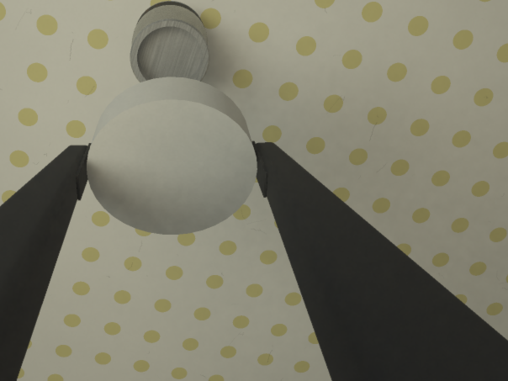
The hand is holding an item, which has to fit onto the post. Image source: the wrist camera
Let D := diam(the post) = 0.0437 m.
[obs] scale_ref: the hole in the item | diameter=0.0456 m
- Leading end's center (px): (172, 144)
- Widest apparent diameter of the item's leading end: 154 px
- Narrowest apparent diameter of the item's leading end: 126 px
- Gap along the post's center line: 90.4 mm
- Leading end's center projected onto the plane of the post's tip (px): (171, 65)
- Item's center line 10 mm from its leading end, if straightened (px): (172, 160)

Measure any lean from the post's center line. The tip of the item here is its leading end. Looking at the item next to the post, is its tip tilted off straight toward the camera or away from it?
Its tip is tilted off toward the camera.

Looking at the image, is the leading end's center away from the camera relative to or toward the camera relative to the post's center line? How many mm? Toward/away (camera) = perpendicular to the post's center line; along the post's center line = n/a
3.6 mm away

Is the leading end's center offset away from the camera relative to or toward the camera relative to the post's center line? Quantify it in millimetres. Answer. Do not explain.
3.6 mm away
